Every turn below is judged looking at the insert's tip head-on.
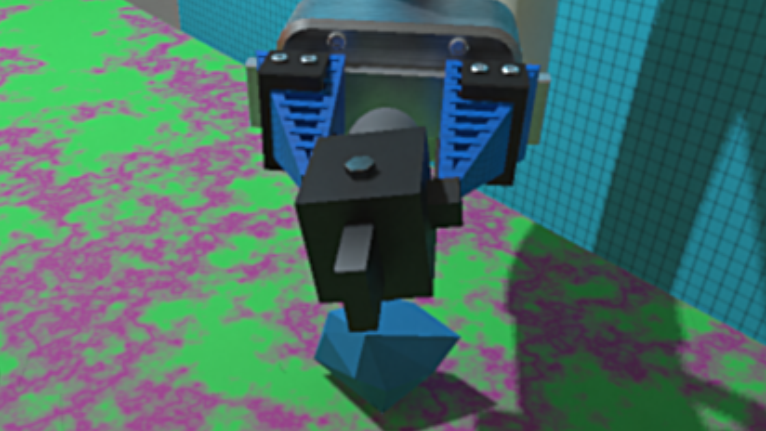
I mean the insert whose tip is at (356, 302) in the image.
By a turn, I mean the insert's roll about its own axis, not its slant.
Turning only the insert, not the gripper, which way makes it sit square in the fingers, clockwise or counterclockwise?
clockwise
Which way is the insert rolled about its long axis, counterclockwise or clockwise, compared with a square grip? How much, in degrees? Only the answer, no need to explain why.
counterclockwise, 10 degrees
